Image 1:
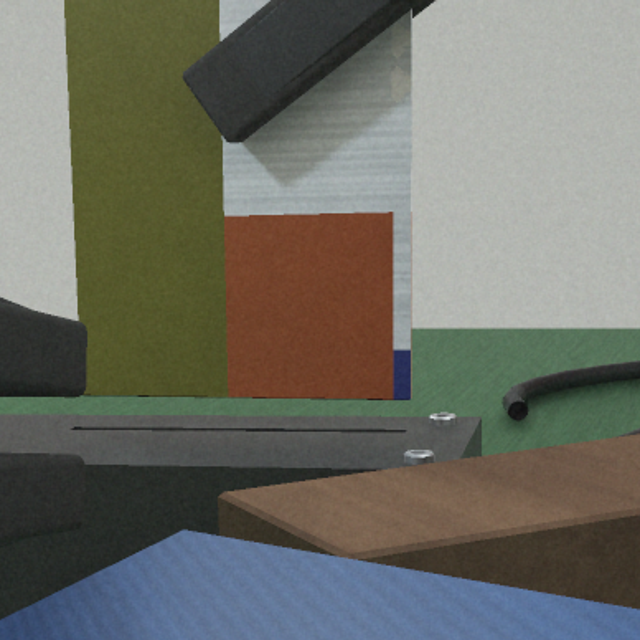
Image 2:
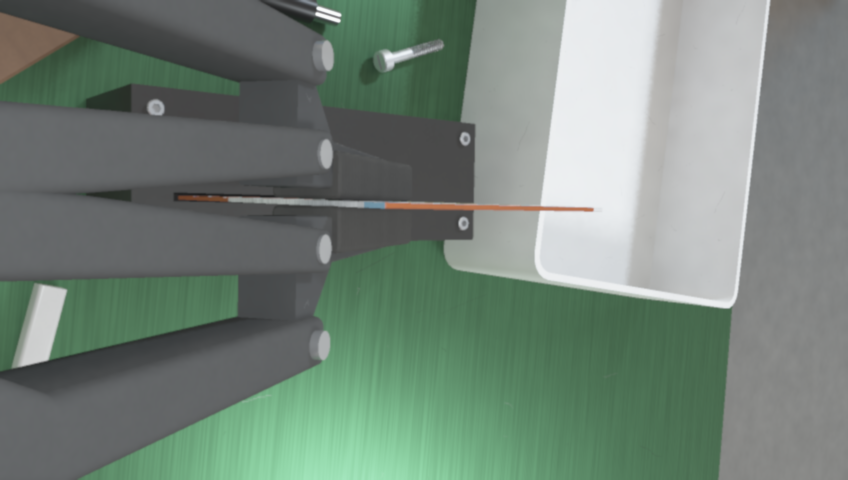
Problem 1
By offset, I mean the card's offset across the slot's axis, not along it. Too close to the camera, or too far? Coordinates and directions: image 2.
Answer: Too close.
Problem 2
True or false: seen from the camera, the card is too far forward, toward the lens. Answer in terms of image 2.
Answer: True
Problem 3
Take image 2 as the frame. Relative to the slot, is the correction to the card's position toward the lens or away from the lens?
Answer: Away from the lens
